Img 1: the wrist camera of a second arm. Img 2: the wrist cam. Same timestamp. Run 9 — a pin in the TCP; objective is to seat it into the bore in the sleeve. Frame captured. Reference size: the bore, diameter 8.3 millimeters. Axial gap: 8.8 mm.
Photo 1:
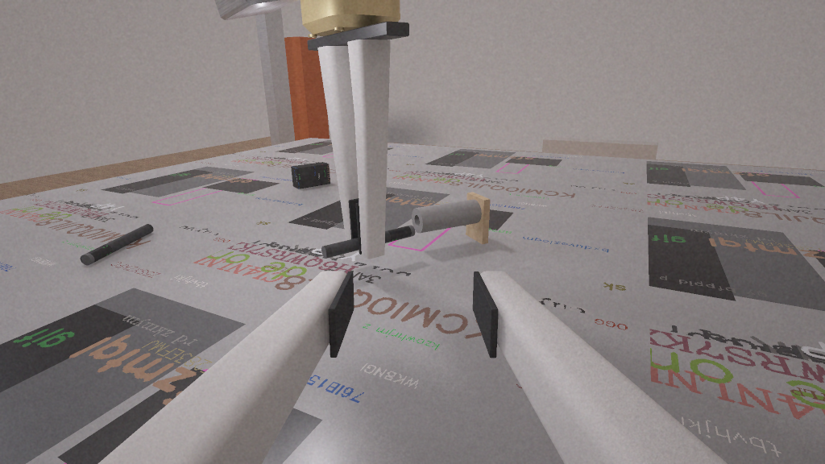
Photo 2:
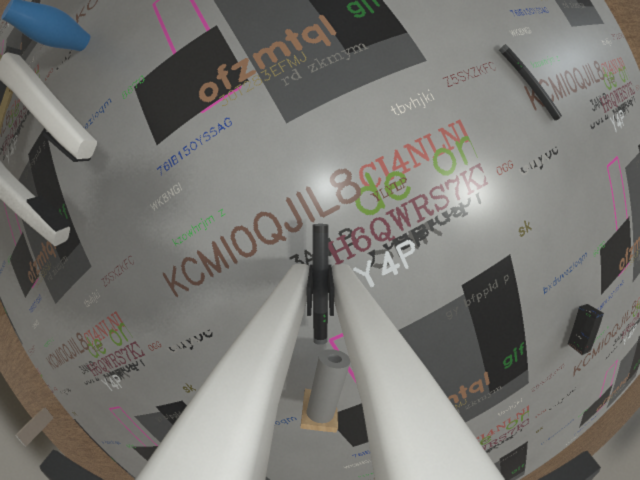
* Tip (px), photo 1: (411, 230)
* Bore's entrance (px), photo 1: (417, 220)
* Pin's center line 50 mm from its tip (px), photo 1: (346, 246)
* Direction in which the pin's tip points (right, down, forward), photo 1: [0.82, -0.21, 0.53]
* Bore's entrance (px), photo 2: (334, 358)
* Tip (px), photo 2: (320, 340)
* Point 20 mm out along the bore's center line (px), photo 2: (342, 329)
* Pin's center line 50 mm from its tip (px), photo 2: (320, 254)
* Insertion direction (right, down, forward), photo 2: [-0.17, 0.97, 0.20]
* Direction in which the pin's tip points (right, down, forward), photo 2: [0.00, 0.98, 0.20]
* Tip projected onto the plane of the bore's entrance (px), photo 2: (317, 353)
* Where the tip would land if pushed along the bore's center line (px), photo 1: (423, 228)
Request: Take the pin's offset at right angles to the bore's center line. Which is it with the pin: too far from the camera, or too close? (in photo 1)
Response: Too close to the camera, 8.1 mm.
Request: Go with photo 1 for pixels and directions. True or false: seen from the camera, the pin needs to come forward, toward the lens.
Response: False
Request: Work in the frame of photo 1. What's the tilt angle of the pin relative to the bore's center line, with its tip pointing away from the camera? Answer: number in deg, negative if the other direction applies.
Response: 9
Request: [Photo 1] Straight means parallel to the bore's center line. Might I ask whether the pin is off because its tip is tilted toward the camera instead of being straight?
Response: No
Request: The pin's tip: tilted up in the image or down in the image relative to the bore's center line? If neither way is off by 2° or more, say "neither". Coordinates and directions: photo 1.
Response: Up
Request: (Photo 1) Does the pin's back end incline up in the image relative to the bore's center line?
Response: No
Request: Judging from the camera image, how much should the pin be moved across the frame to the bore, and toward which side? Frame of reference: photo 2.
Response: 10.1 mm toward the right
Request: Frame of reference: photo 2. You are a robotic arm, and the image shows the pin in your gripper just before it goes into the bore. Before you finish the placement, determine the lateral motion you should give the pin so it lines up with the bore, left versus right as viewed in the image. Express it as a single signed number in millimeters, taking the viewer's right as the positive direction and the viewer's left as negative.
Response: +10.1 mm
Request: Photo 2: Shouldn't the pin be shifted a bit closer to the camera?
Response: Yes
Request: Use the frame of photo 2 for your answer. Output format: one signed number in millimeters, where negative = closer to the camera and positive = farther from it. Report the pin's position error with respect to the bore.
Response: 1.6
